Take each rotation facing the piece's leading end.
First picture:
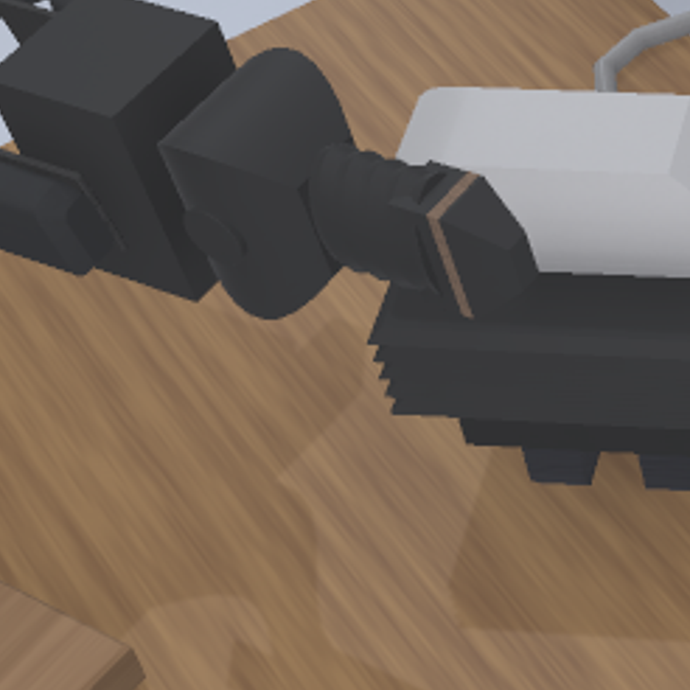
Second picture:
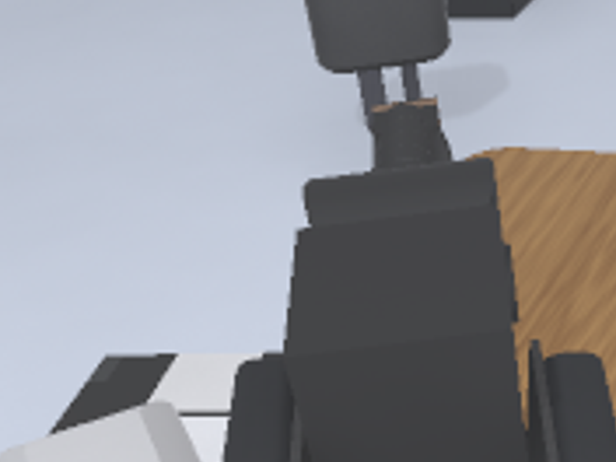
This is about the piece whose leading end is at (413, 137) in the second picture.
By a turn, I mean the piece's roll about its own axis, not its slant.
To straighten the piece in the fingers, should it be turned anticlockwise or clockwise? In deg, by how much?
anticlockwise, 7°
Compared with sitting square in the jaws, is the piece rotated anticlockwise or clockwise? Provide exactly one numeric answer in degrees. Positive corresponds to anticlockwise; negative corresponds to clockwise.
-7
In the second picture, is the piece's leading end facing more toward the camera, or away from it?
away
